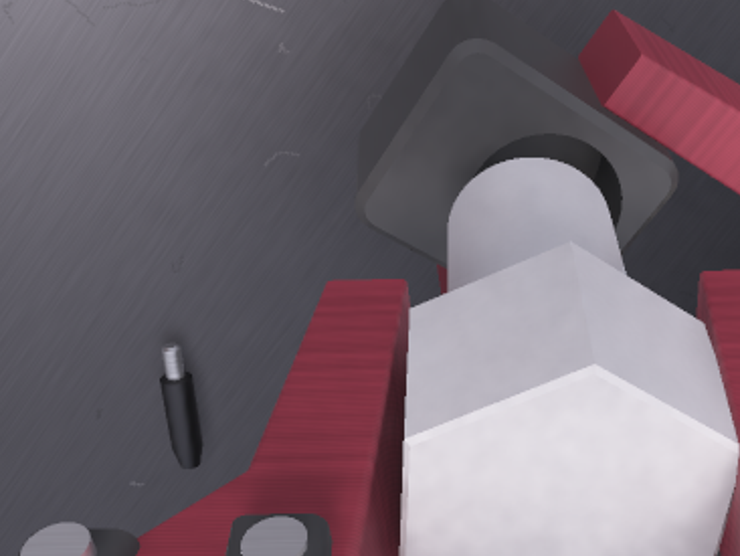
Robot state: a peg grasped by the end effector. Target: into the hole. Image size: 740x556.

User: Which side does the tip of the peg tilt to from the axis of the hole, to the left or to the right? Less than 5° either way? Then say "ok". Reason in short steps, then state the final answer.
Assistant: Tip at (528, 224)
50 mm back along its center line: (567, 513)
If it were straight, that would be at (595, 510)
The difference has a component of 27.3 px to the left
At about 11.77 px/mm, that's 27.3 / 11.77 = 2.3 mm
Its rear end leans asin(2.3 / 50) = 3° that way, so its tip points to the right
=> ok

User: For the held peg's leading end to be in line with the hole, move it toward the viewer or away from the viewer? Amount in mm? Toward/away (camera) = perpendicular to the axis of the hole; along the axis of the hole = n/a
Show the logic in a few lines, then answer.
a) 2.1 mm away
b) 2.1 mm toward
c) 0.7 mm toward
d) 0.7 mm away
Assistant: Tip at (528, 224), hole at (544, 207)
Gap along the axis ≈ 7.1 mm
Pushed straight in, it lands at (522, 197)
Its miss has a component of 14.7 px toward the viewer
Scale that way ≈ 6.87 px/mm
Offset = 14.7 / 6.87 = 2.1 mm
=> a
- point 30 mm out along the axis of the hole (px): (579, 339)
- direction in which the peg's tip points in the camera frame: [-0.09, -0.60, 0.79]
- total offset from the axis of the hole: 3.3 mm
